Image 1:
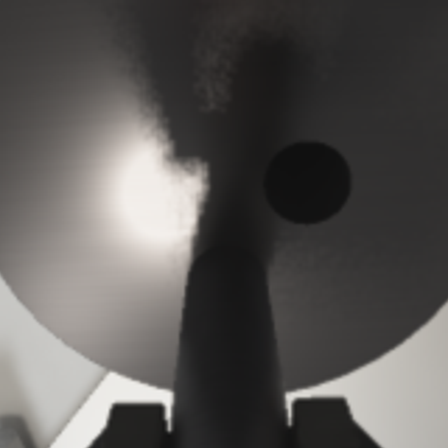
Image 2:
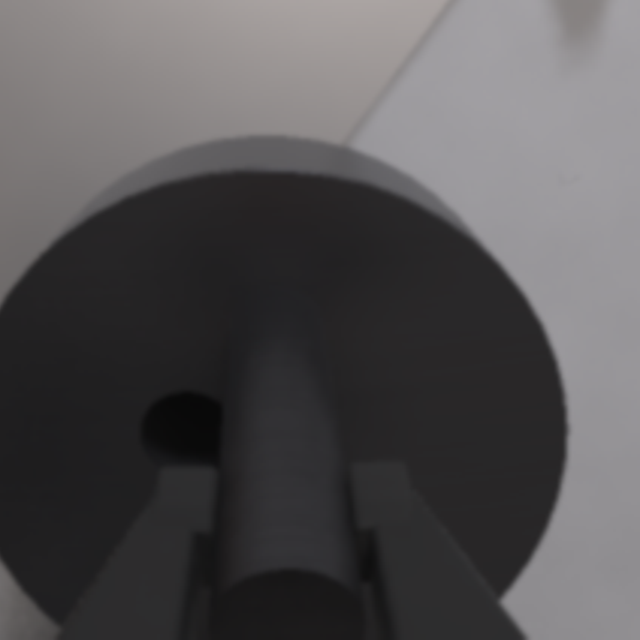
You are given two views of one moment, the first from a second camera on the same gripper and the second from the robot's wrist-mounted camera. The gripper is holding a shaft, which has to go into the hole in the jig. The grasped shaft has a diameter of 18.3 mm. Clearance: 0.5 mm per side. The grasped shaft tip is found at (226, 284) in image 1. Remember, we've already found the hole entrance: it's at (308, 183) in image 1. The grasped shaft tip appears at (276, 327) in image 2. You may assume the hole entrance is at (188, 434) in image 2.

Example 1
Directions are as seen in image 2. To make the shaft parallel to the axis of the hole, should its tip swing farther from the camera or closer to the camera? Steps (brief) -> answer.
If it were straight, the shaft would be seen about 16° from end-on
It's seen about 22° from end-on
Its tail end leans 22 - 16 = 6° farther from the camera, so its tip points closer to the camera
=> Farther
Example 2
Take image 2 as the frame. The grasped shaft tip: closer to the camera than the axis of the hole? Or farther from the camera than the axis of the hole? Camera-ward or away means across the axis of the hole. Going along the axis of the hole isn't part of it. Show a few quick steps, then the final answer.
Image 2: tip at (276, 327), hole at (188, 434)
Image 1: tip at (226, 284), hole at (308, 183)
Let g be the gap along the axis, d the offset away from image 2's camera, and s the offset to the right in image 2
s ≈ 15.2 mm
In image 2 it looks -24.0 mm out along the axis: 0.37 g + 0.93 d - 0.08 s = -24.0
In image 1 it looks 15.6 mm out along the axis: 0.34 g - 0.85 d - 0.4 s = 15.6
Solving: g = 1.3 mm, d = -25.0 mm
=> Closer
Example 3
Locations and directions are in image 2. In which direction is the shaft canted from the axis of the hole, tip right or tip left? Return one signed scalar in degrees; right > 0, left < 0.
-1
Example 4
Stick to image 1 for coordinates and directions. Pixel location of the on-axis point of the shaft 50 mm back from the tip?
(228, 388)
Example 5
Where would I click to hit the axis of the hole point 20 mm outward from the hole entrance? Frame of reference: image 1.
(319, 217)
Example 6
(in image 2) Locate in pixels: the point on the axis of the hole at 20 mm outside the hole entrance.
(180, 472)
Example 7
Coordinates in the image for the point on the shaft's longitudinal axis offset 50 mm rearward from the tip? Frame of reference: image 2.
(280, 443)
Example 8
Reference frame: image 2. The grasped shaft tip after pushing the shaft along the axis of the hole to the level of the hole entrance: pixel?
(276, 326)
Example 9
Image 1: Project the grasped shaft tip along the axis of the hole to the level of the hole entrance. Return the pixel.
(226, 281)
